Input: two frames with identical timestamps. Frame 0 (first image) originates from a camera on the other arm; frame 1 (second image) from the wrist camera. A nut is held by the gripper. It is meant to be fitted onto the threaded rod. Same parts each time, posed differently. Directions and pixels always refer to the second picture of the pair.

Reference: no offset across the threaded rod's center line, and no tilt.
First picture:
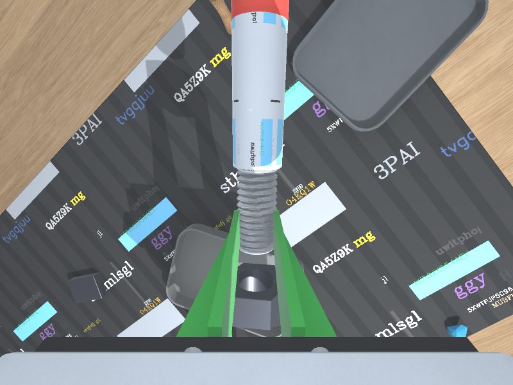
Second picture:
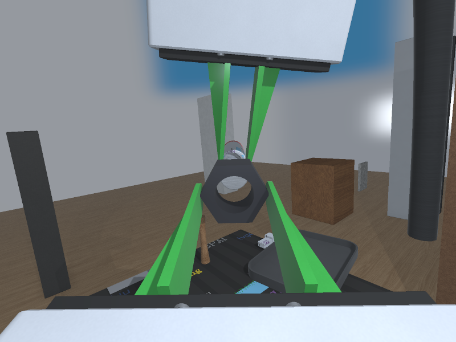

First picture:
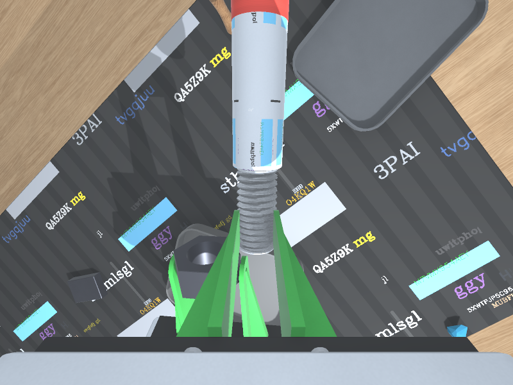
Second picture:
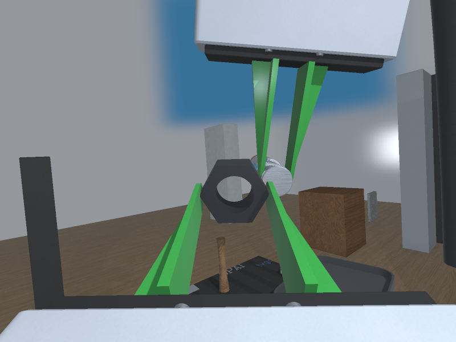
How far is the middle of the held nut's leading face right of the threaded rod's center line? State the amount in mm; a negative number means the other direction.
-32.0
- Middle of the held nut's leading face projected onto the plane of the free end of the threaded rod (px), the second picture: (234, 183)

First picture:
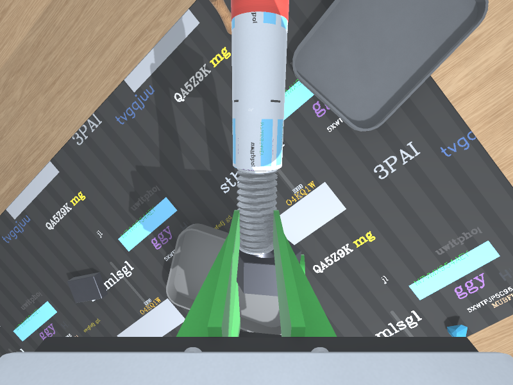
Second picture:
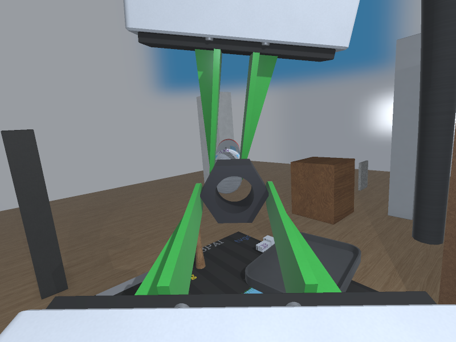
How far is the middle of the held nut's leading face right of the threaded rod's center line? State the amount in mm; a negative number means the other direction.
+6.1
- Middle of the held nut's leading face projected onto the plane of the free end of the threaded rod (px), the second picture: (234, 184)

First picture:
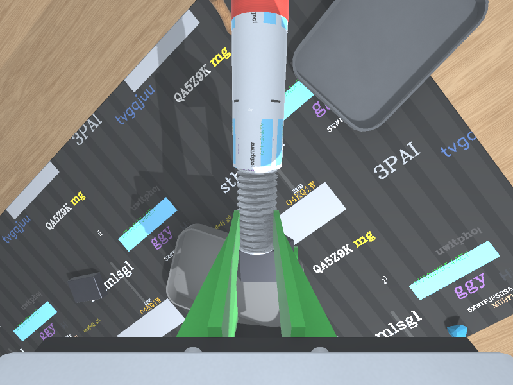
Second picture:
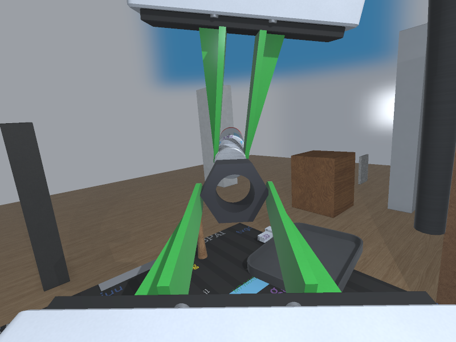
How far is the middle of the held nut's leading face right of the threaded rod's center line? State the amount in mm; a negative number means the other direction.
+1.7
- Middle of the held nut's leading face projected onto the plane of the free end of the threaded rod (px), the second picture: (232, 184)

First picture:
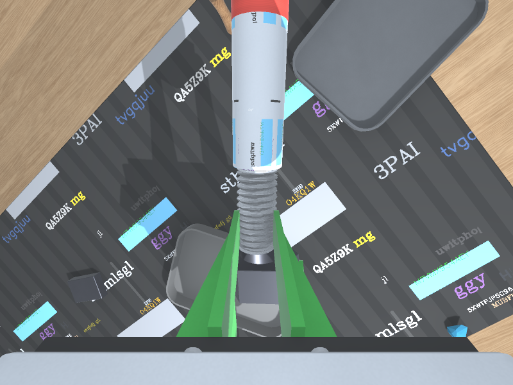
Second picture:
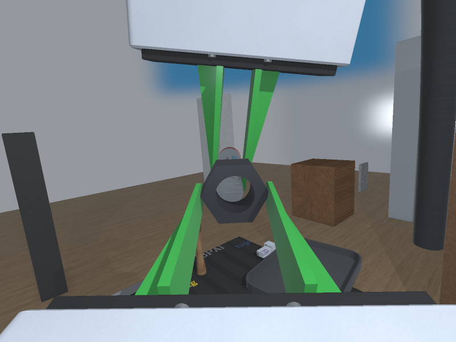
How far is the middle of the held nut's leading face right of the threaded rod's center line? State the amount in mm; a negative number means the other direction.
+3.4
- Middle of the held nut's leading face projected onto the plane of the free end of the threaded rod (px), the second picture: (232, 184)

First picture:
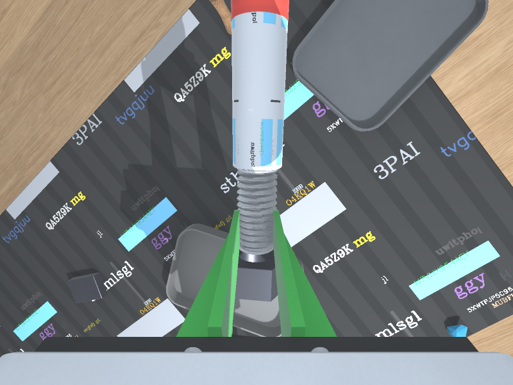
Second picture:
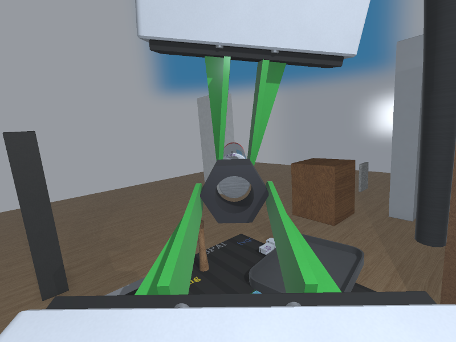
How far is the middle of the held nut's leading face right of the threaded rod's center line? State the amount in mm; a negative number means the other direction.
-0.1
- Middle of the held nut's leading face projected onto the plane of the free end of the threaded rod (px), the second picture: (234, 183)
